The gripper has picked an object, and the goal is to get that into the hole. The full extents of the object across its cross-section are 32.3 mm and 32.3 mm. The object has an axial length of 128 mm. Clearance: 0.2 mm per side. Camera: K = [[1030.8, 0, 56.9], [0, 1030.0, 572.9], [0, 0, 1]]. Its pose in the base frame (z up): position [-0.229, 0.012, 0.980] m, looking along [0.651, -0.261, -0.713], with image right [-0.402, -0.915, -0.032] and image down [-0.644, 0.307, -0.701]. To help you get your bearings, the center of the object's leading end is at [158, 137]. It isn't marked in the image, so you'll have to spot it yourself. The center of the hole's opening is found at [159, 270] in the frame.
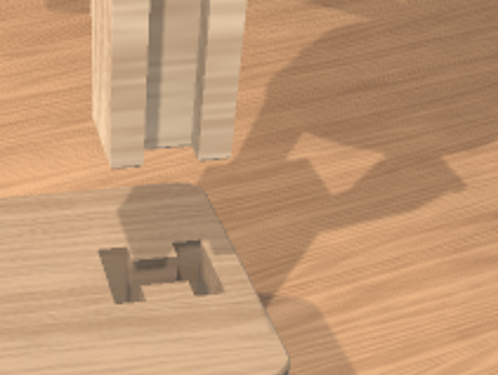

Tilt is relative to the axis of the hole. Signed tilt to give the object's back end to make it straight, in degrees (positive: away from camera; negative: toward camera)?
+3°

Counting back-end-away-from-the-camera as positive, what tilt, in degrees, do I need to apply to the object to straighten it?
3 degrees

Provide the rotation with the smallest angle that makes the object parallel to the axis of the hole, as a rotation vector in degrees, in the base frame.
[1, 3, 0]

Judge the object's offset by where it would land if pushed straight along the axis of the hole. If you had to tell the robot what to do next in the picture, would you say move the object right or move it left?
I'd say move it right.

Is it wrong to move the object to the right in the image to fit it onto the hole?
No

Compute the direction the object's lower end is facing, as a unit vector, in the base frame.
[0.05, -0.01, -1.00]

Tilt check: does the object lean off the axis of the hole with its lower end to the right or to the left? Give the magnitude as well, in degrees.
Left, 1 deg
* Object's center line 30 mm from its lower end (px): [164, 21]
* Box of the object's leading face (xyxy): [97, 110, 223, 167]
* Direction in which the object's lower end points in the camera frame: [0.03, 0.66, 0.75]
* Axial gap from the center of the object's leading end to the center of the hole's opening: 39.4 mm
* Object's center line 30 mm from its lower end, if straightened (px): [163, 19]
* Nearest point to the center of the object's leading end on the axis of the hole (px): [165, 140]
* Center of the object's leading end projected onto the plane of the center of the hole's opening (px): [153, 268]
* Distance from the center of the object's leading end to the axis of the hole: 2.3 mm
